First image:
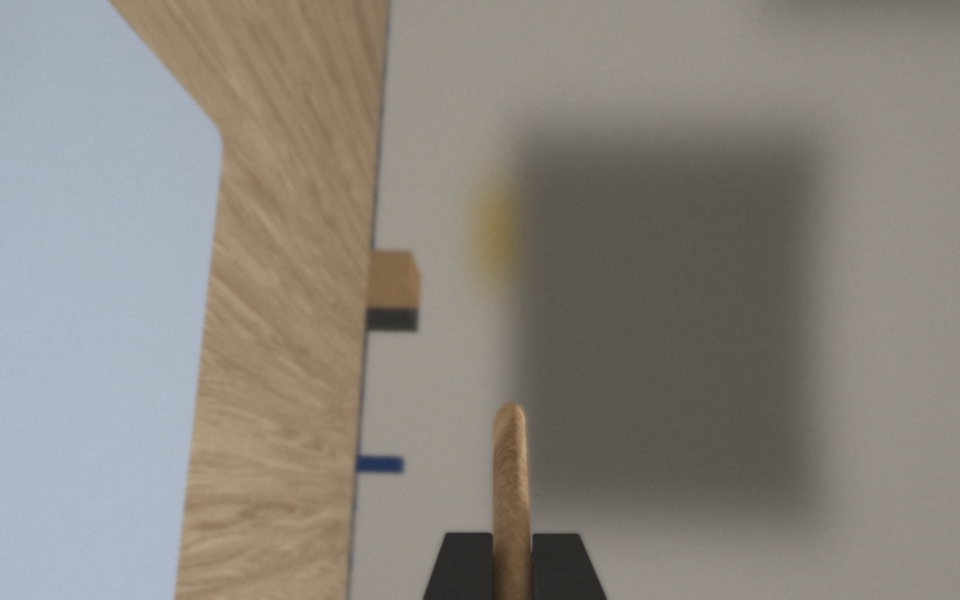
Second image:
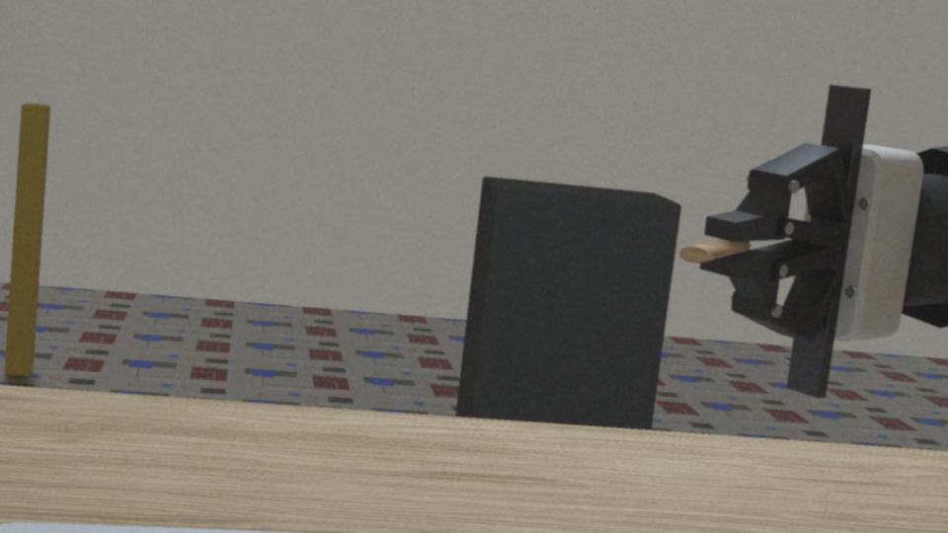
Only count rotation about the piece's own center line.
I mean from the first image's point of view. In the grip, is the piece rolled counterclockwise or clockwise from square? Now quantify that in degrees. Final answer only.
Clockwise, 4°
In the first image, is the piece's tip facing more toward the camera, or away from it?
Away
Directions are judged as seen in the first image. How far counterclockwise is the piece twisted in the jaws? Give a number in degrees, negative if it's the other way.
-4
